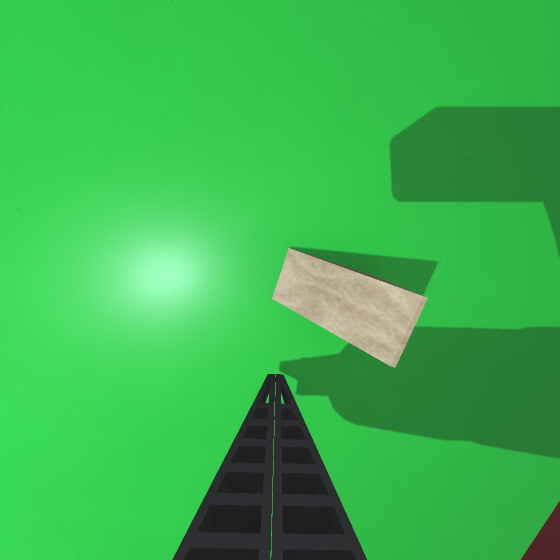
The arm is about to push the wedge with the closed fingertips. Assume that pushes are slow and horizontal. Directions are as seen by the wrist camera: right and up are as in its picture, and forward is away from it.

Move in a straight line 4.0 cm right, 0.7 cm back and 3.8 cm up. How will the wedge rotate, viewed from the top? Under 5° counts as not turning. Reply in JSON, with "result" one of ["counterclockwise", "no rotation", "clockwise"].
{"result": "counterclockwise"}

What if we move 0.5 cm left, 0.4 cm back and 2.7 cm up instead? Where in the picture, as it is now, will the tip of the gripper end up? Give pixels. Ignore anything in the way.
[266, 332]
